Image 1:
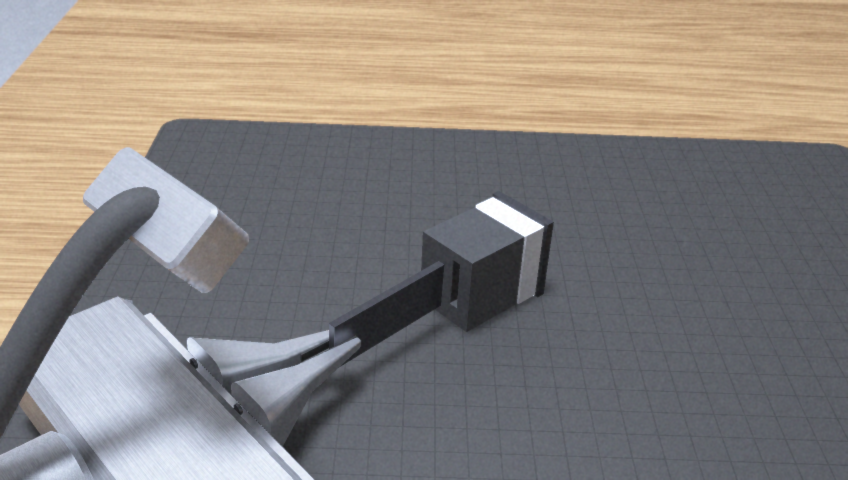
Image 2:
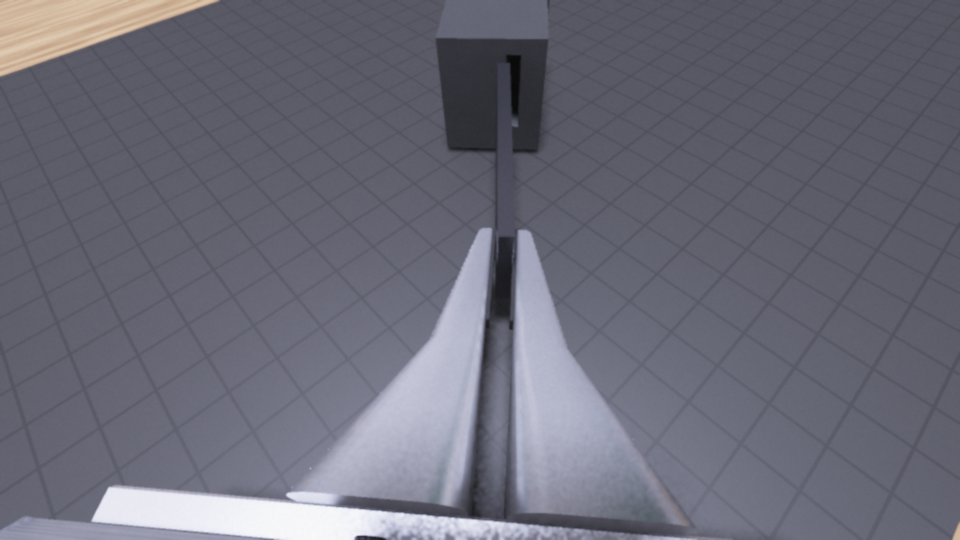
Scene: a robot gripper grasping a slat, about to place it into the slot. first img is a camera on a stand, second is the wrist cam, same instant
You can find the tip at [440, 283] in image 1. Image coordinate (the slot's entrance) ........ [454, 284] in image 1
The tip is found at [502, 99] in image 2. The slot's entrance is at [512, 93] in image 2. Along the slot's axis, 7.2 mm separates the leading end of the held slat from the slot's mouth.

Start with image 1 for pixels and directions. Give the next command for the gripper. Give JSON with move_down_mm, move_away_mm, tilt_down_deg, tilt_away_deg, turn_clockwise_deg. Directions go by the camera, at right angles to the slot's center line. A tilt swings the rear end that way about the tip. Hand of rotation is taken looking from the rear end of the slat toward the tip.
{"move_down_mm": 3.7, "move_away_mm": -0.8, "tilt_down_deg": -3, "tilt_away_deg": 2, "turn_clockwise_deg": -1}
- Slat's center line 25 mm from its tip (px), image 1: [404, 304]
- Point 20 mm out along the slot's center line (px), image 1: [425, 299]
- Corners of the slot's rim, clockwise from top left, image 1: [453, 260], [459, 264], [456, 307], [450, 303]
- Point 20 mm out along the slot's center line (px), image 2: [510, 128]
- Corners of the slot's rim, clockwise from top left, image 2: [506, 55], [520, 55], [517, 125], [505, 125]
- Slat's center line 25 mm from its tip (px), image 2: [502, 148]
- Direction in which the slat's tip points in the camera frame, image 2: [0.02, -0.81, 0.58]
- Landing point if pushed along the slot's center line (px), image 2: [503, 87]
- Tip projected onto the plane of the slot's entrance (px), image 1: [450, 278]
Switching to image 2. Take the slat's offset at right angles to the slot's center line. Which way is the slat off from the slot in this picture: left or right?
left
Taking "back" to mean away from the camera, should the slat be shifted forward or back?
back
